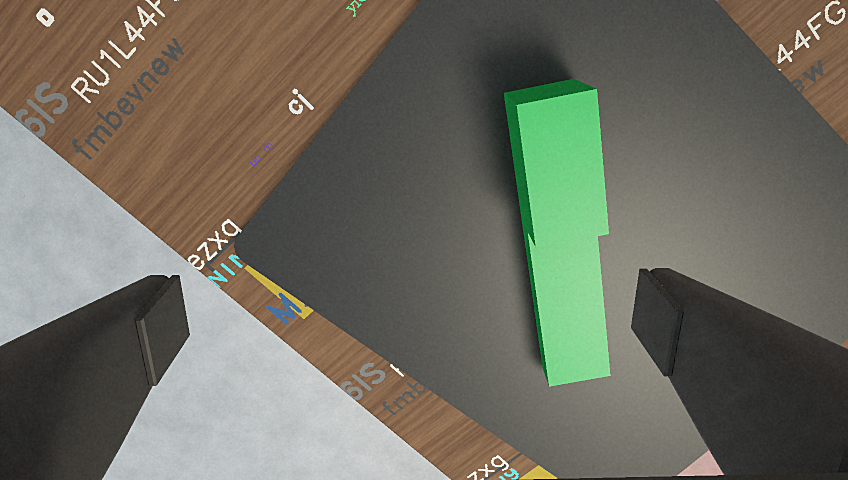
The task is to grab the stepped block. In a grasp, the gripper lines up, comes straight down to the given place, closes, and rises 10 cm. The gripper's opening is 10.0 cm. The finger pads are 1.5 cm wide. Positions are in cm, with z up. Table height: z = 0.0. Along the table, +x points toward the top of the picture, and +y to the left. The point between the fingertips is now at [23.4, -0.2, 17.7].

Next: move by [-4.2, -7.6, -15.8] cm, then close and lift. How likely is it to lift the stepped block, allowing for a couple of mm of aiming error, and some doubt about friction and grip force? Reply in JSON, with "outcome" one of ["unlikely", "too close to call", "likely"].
{"outcome": "likely"}

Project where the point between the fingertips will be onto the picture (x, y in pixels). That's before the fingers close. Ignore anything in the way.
[561, 226]
